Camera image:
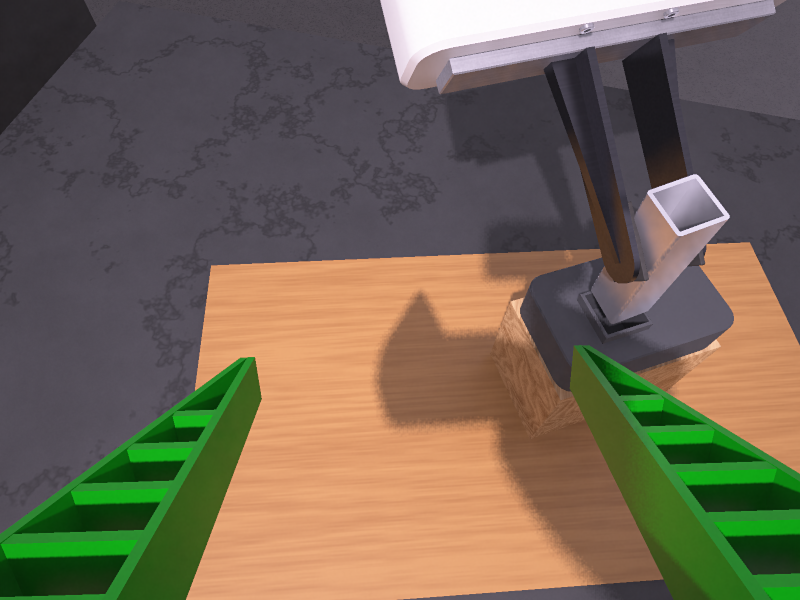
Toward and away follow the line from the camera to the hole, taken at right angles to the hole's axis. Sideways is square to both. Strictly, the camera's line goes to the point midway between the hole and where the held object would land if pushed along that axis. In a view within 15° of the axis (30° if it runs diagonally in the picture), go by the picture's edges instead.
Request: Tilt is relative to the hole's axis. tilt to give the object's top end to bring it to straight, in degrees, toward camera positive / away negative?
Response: -7°
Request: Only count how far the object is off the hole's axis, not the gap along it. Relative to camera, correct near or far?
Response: Near
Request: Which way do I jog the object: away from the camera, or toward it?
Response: toward
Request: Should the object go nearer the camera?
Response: Yes
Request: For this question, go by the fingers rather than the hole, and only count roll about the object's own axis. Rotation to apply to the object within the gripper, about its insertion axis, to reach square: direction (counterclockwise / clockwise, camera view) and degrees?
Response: clockwise, 3°
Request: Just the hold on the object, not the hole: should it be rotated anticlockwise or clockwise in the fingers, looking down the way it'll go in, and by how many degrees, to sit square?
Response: Clockwise, 3°
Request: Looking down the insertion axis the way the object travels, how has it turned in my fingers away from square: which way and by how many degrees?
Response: Counterclockwise, 3 degrees
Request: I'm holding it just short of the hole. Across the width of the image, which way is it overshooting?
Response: To the left.
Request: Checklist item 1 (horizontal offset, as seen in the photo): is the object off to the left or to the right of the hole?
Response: Left
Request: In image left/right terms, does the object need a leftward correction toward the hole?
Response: No
